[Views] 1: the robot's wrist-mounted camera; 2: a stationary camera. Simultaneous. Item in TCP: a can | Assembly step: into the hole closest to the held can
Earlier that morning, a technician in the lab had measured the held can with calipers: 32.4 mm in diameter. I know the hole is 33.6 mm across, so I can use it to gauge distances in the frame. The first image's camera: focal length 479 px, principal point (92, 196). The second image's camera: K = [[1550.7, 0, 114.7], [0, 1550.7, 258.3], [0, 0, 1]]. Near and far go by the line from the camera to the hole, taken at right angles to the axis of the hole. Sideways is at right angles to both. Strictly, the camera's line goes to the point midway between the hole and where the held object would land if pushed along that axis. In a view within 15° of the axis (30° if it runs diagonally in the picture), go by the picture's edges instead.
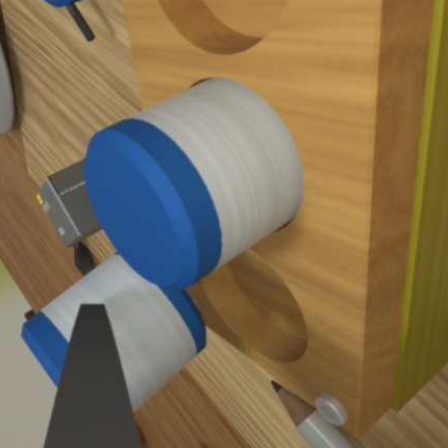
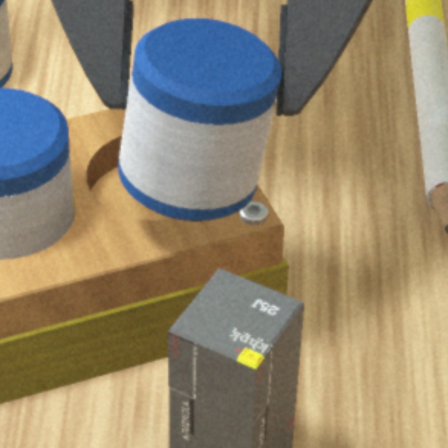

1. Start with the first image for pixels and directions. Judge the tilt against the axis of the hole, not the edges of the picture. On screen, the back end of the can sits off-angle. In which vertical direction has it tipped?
Down
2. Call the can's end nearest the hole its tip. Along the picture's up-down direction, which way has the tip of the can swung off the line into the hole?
Upward
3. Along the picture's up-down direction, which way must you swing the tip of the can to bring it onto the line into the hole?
Downward
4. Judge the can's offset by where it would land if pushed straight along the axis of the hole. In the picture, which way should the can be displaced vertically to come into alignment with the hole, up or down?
Down
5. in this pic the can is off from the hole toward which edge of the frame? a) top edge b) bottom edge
a
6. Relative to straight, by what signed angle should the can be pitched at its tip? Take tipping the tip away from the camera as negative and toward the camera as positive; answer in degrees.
-6.2°
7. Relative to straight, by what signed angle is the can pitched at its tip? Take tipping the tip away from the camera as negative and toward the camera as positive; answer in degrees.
+6.2°
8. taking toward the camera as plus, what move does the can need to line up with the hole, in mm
+12.5 mm
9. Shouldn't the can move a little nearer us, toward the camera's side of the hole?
Yes
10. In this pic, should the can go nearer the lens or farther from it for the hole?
Nearer
